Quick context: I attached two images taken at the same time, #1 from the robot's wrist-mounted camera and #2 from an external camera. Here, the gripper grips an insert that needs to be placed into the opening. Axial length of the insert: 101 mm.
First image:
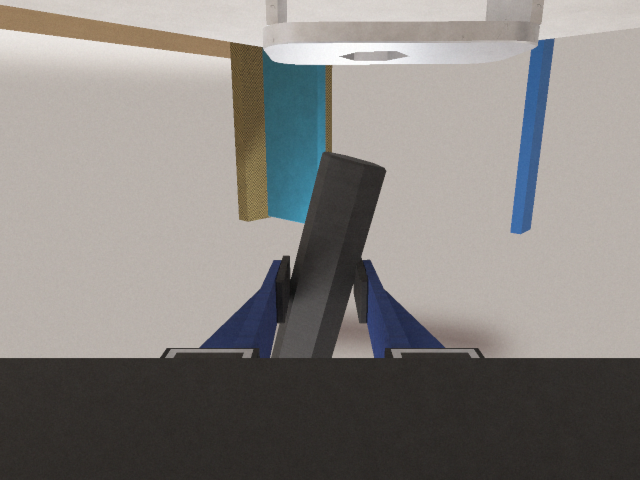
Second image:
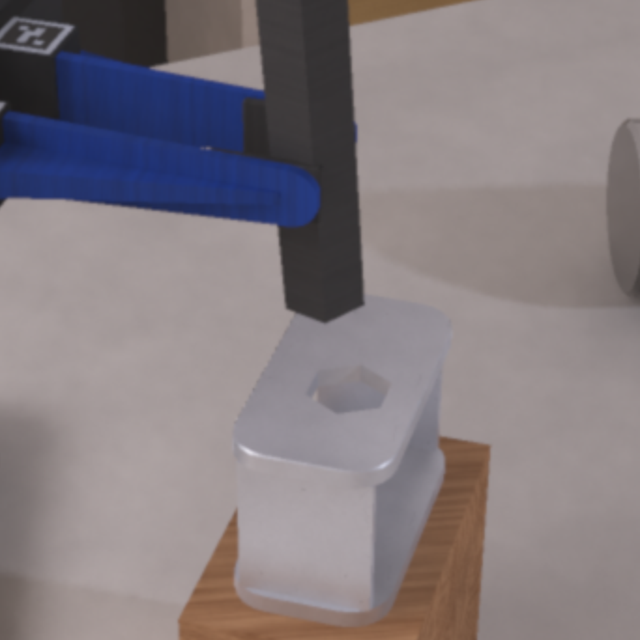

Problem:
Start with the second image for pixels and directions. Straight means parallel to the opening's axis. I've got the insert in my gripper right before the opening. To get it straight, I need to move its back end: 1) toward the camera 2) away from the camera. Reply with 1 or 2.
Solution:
2
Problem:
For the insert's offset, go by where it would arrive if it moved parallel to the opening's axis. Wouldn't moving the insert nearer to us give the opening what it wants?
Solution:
No
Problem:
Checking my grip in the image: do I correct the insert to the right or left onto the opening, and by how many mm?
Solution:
Right, 6.2 mm
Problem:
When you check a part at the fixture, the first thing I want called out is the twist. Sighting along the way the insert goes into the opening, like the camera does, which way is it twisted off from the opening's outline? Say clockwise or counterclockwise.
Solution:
counterclockwise
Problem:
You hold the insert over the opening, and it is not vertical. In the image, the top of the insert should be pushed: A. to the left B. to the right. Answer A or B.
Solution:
B
